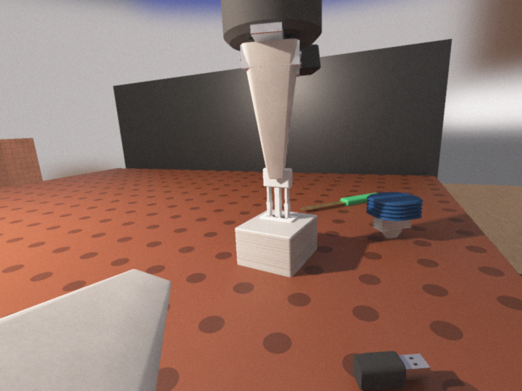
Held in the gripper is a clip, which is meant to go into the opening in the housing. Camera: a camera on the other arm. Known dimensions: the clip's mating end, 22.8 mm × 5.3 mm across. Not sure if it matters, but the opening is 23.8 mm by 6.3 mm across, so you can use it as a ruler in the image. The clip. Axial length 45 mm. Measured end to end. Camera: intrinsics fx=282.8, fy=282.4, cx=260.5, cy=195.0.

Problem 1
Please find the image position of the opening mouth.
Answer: (278, 216)

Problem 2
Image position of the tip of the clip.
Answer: (278, 216)

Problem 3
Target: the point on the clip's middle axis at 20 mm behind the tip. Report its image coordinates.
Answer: (278, 195)

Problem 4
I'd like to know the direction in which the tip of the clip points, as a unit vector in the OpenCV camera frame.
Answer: [0.04, 0.97, 0.23]

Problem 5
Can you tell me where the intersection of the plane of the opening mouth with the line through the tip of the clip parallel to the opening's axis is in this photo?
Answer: (278, 216)

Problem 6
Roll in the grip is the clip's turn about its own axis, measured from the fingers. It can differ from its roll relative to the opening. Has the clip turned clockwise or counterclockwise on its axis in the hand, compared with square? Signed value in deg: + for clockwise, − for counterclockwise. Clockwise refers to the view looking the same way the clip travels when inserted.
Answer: 23

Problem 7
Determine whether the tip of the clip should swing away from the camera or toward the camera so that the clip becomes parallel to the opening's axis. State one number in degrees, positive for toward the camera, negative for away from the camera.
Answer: 0

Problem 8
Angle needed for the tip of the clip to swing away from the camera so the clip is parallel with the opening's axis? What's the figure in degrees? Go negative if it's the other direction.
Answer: 0

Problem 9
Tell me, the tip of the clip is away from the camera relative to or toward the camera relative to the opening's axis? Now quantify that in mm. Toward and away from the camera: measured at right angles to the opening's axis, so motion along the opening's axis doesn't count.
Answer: Unclear from this view: probably between 8.0 mm toward and 5.0 mm away. A closer look or another angle would help.

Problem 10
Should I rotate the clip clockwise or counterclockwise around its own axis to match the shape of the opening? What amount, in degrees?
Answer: 0°
